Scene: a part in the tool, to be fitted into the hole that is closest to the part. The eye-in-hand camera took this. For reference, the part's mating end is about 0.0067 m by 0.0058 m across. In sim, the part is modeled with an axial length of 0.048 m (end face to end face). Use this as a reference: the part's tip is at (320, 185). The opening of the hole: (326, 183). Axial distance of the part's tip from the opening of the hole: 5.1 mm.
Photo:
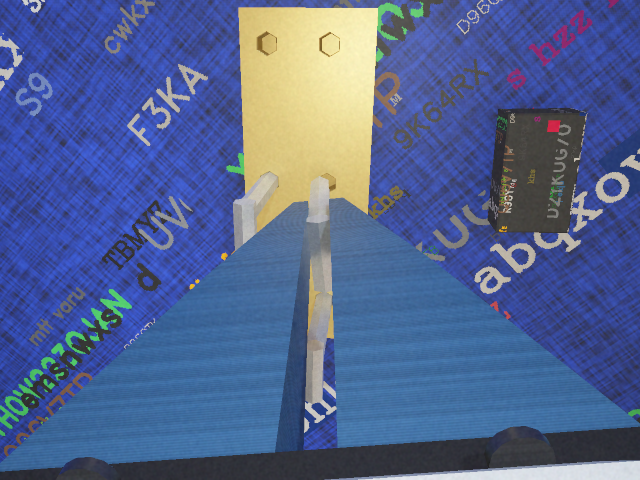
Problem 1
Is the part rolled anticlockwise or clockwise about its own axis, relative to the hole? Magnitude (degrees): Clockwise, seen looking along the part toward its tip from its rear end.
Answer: 7° anticlockwise
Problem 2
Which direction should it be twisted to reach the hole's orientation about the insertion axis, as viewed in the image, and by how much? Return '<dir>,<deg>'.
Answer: clockwise,7
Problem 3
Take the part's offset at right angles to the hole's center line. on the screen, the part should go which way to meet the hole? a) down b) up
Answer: a
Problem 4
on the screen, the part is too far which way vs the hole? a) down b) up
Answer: b
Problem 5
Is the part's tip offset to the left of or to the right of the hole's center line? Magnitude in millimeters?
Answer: 1.7 mm left
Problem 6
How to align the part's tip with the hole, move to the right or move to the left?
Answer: Right
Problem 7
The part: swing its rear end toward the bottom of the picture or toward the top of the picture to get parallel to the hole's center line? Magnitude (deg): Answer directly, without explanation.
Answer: 0°
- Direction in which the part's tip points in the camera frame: [0.02, -0.35, 0.94]
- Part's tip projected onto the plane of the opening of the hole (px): (321, 181)
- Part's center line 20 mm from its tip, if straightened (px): (313, 202)
